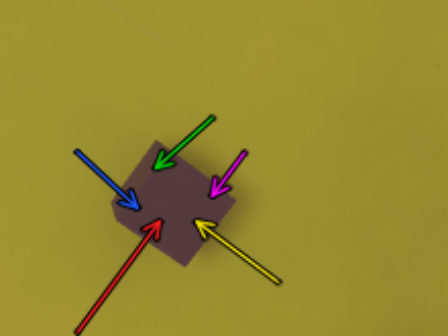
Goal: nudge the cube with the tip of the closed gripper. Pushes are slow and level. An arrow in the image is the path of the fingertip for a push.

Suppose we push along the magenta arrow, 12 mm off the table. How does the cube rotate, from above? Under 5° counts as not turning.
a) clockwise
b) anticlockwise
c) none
a
